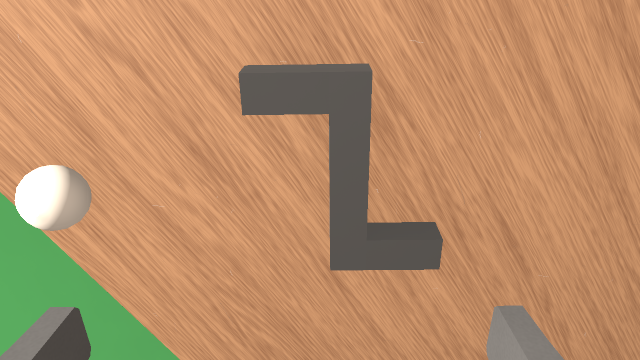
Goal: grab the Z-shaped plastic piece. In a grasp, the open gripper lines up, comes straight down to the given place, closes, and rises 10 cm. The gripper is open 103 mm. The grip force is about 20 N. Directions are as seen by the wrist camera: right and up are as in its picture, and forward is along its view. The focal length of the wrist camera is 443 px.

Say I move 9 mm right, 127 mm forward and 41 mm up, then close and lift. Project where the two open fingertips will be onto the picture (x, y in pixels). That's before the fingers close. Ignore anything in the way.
(225, 174) and (416, 172)

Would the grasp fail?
No

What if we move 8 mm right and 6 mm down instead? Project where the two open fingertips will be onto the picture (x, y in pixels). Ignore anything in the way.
(118, 350) and (523, 349)

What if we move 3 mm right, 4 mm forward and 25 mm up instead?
(103, 229) and (493, 227)
